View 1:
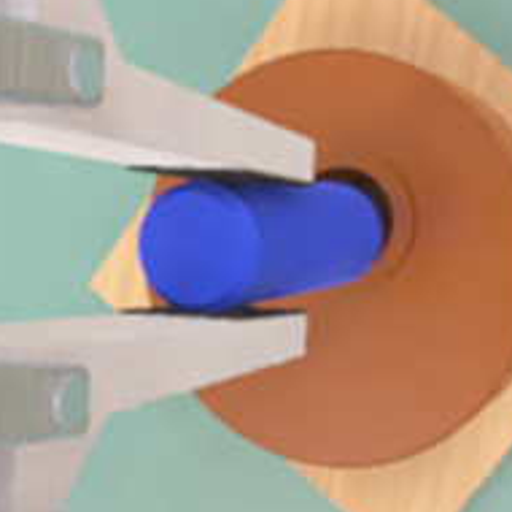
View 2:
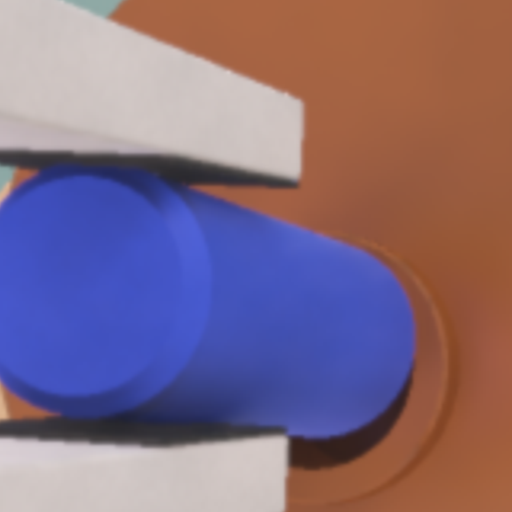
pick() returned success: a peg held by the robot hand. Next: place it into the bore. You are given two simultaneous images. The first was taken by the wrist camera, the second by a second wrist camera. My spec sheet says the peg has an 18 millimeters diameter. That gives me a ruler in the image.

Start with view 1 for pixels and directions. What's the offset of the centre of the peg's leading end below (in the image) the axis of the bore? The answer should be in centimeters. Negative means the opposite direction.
+0.23
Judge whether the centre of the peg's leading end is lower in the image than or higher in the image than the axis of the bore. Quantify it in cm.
Lower, 0.23 cm
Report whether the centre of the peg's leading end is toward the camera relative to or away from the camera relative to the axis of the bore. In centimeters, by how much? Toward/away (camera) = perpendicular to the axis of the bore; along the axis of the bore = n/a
Away, 0.13 cm
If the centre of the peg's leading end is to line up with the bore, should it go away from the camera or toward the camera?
Toward
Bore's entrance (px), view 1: (342, 220)
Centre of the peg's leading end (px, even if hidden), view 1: (336, 233)
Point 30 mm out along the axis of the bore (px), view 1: (265, 225)
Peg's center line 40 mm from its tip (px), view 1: (226, 245)
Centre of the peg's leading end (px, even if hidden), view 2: (325, 340)
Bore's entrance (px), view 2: (313, 366)
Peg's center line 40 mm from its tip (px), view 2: (136, 298)
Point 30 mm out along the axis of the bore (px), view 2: (178, 342)
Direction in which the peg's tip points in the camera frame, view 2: [0.13, 0.07, 0.99]
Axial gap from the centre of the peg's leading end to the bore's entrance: 0.01 cm
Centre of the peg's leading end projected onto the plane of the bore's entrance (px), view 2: (326, 340)
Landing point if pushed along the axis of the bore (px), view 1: (336, 233)
